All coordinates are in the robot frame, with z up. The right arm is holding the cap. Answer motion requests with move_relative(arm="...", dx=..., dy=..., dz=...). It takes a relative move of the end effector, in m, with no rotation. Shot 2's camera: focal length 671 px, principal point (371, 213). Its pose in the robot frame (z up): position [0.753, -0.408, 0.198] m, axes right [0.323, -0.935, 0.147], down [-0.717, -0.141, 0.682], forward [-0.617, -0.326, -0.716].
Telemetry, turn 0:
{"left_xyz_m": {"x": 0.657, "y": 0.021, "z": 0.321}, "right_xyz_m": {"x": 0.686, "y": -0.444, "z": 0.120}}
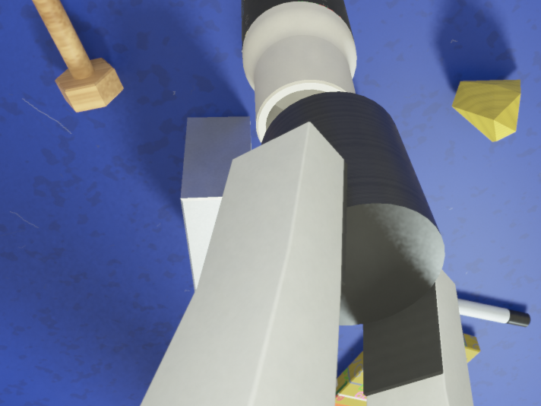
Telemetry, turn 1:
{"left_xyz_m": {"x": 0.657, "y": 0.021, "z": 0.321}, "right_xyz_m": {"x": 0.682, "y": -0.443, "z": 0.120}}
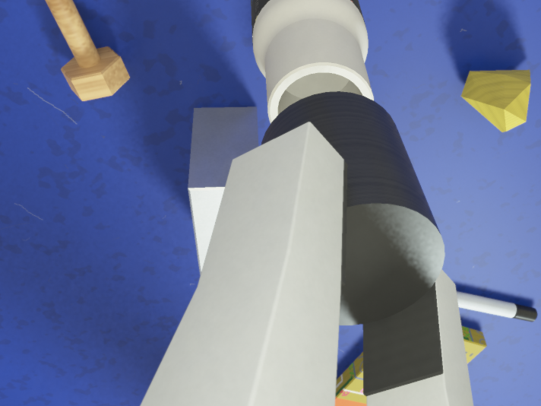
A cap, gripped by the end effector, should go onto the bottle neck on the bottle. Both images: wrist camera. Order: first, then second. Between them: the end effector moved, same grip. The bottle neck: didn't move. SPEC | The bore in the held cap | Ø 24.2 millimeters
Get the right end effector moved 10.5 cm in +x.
move_relative(arm="right", dx=0.105, dy=0.000, dz=0.000)
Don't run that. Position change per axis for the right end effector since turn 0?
{"x": -0.004, "y": 0.001, "z": 0.000}
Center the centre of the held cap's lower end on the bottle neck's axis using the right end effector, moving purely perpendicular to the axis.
move_relative(arm="right", dx=-0.002, dy=0.000, dz=0.000)
